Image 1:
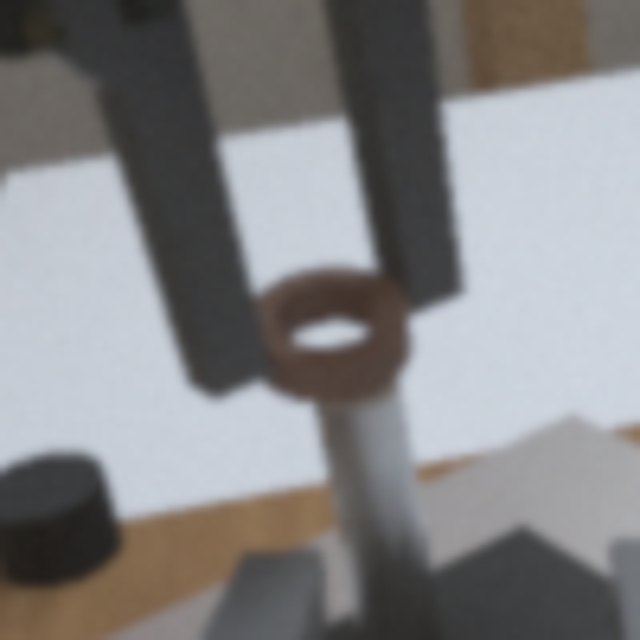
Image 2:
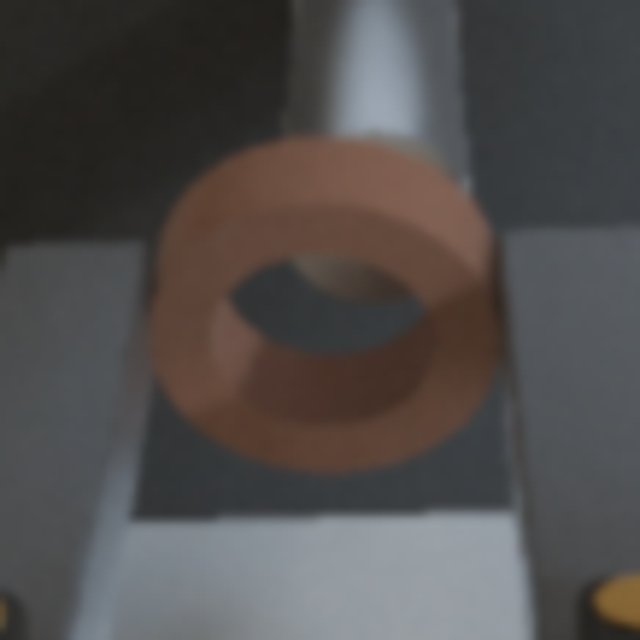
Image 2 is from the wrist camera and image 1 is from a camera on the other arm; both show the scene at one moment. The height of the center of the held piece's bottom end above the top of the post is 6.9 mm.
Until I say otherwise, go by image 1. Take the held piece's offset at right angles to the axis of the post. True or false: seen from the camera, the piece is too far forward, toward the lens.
True
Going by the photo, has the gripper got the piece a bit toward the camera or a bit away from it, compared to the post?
A bit toward the camera, 1.9 mm.
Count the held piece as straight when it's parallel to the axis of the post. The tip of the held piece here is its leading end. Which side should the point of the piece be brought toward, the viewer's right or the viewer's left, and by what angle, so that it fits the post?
The viewer's right, 4°
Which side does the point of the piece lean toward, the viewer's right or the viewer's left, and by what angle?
The viewer's left, 4°
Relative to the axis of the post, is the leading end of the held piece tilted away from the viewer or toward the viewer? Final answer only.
Away
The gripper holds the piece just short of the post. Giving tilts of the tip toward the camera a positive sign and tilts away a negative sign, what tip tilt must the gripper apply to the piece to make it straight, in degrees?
+12°
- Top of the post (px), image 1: (356,388)
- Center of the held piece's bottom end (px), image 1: (332,355)
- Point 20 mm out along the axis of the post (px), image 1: (332,261)
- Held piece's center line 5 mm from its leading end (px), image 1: (329,326)
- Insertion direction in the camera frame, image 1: [0.15, 0.84, 0.53]
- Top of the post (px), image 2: (374,217)
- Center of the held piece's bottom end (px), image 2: (327,271)
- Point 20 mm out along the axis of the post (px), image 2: (373,356)
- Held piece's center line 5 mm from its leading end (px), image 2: (324,319)
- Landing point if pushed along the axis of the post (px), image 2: (329,226)
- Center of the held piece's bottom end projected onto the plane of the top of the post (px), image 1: (340,397)
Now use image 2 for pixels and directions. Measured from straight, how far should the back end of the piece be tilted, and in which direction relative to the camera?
12°, toward the camera
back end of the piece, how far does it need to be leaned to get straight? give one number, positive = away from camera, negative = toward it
-12°
